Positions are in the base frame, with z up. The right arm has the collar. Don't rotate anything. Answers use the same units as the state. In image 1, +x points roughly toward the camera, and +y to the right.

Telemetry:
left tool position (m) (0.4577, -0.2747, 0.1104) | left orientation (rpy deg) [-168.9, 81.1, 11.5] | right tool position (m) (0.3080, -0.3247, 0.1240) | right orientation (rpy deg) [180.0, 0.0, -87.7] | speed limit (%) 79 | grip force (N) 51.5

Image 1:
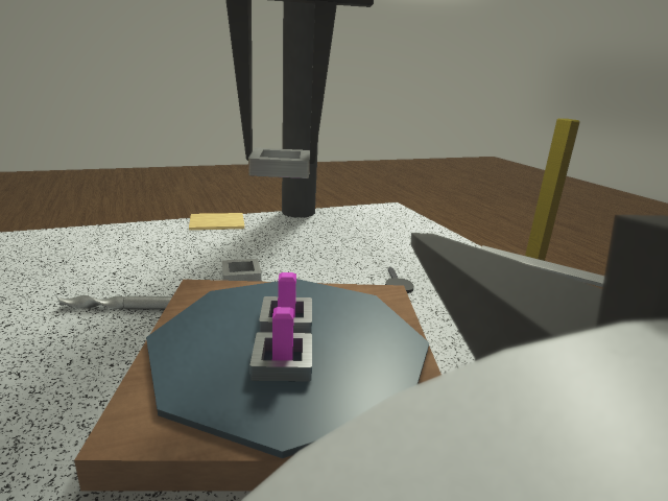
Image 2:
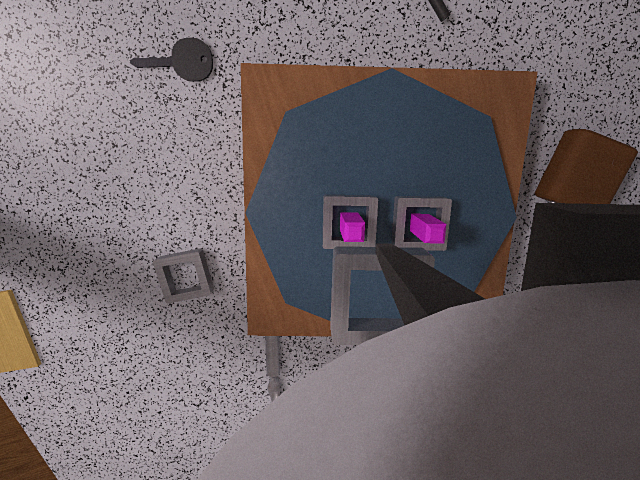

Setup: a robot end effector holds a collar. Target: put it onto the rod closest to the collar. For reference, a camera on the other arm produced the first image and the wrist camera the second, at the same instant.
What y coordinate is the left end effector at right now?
-0.2747 m
